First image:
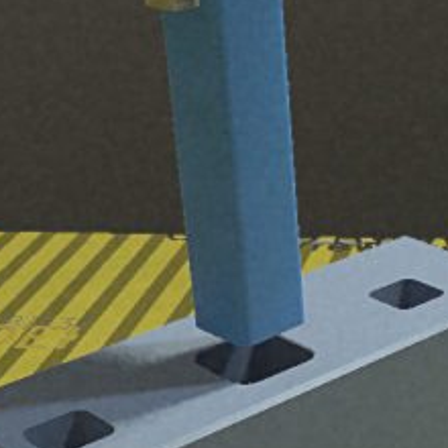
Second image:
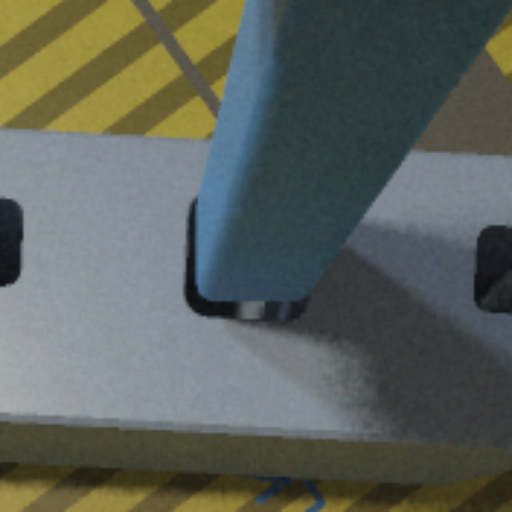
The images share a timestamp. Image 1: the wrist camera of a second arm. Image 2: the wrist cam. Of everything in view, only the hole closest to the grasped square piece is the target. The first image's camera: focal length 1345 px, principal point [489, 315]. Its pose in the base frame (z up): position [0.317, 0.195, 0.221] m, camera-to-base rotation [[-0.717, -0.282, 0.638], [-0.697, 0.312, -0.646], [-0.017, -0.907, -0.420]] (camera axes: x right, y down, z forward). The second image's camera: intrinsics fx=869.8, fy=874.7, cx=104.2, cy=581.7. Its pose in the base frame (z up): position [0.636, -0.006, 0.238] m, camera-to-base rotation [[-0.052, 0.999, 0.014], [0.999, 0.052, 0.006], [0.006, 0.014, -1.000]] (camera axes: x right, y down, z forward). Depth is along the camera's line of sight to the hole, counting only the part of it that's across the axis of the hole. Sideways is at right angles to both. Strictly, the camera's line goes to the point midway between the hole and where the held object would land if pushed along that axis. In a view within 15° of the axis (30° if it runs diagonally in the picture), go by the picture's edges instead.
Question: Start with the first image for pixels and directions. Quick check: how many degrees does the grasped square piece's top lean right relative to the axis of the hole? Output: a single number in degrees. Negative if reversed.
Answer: +1
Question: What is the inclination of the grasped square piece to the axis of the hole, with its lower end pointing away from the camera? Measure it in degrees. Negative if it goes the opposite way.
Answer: 0
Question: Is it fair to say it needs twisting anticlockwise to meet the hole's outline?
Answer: No
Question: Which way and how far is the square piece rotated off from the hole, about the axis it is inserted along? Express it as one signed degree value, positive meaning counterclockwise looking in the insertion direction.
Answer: +3°
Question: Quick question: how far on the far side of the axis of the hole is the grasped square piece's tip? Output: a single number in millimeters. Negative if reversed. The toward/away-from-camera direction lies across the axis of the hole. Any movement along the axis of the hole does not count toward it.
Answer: +1.1
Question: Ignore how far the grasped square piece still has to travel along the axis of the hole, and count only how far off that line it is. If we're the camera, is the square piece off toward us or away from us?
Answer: away from us
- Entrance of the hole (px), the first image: [254, 356]
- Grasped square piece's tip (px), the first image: [250, 323]
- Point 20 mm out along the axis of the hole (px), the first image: [246, 283]
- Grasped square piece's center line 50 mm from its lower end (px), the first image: [233, 130]
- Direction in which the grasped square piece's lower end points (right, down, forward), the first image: [0.01, 0.91, 0.42]
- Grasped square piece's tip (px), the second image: [254, 243]
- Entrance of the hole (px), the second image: [249, 255]
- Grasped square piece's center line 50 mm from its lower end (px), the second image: [321, 92]
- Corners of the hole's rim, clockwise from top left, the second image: [190, 189], [314, 196], [307, 321], [184, 314]
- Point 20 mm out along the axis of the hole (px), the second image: [269, 213]
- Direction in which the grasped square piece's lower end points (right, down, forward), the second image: [0.00, -0.01, 1.00]
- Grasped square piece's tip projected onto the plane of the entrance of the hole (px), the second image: [246, 260]
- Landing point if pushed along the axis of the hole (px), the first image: [253, 354]
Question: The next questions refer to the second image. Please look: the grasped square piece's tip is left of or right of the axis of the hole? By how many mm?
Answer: Left, 0.1 mm
